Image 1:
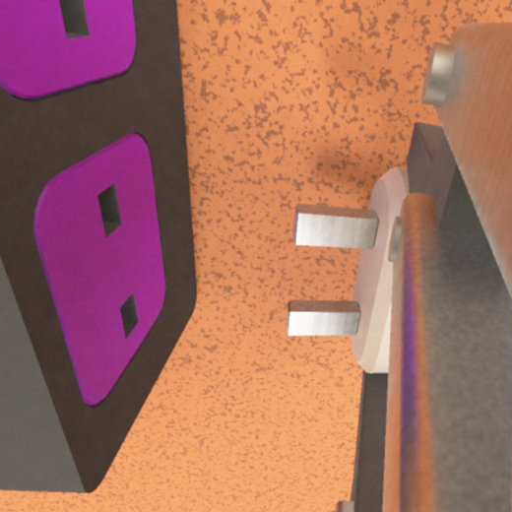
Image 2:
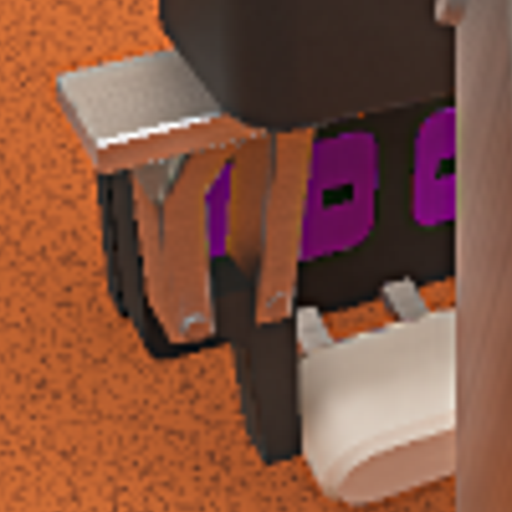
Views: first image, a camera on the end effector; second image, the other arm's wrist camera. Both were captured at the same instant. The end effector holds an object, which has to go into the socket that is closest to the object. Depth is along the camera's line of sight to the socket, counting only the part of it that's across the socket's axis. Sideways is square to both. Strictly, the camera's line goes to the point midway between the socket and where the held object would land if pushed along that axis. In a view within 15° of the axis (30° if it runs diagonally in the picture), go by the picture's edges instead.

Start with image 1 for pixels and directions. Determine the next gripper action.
Tilt the object's back end 5° toward the bottom of the picture and 7° to the near side, pivoting on its leading end. Shift the object 2.4 mm toward the bottom of the picture and 3.1 mm to the near side. Then slide it straight in.

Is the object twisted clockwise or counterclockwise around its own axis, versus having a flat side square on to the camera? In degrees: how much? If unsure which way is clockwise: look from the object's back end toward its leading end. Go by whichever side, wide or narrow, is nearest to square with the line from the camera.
counterclockwise, 34°

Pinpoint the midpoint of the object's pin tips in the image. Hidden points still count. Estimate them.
(290, 274)

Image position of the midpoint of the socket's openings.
(120, 267)

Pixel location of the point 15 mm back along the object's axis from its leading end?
(365, 276)

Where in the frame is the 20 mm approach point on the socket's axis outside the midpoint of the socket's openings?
(239, 280)

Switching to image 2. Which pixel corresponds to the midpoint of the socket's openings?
(291, 207)

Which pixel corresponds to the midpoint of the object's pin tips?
(346, 300)

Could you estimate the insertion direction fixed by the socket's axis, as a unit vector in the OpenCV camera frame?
[-0.44, -0.60, 0.67]

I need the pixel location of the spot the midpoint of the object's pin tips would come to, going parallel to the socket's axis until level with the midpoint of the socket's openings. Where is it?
(292, 221)

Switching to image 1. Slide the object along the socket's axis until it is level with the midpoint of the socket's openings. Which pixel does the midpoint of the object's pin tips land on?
(130, 254)

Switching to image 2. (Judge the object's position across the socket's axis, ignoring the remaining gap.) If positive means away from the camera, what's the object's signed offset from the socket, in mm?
+3.6 mm
